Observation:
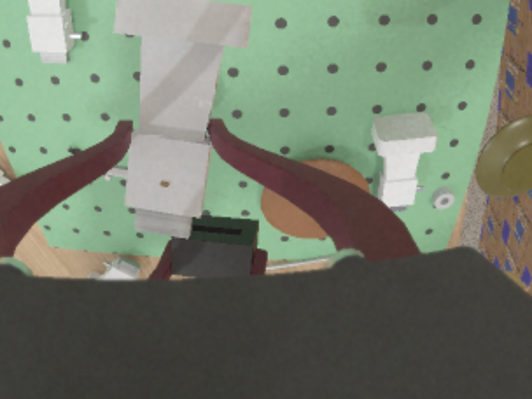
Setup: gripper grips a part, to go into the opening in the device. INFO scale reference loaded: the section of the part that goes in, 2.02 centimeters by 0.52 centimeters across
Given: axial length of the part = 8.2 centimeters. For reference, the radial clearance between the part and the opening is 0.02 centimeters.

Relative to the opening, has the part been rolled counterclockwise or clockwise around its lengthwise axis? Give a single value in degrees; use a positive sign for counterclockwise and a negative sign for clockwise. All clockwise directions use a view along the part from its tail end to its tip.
7

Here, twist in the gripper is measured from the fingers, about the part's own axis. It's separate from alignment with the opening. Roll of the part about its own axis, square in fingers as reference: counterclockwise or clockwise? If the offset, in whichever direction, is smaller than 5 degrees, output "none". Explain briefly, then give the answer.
Across its tip, its midline runs from (137, 227) to (188, 236)
Square in the fingers, that would run from (136, 229) to (188, 234)
So it's rolled about 10° clockwise
Answer: clockwise

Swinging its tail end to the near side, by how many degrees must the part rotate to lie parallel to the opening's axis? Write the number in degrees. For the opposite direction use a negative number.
-1

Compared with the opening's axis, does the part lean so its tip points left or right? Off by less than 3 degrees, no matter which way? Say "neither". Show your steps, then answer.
Tip at (162, 231)
50 mm back along its center line: (177, 97)
If it were straight, that would be at (163, 96)
The difference has a component of 14.5 px right
At about 2.92 px/mm, that's 14.5 / 2.92 = 5.0 mm
Its tail end leans asin(5.0 / 50) = 6° that way, so its tip points left
Answer: left

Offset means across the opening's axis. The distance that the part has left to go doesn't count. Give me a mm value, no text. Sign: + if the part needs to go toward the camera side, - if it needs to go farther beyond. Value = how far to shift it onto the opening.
-6.1

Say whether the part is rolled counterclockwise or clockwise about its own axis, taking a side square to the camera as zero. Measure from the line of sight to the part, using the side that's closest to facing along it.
clockwise
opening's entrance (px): (214, 229)
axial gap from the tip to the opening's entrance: 1.6 mm
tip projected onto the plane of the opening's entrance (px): (162, 235)
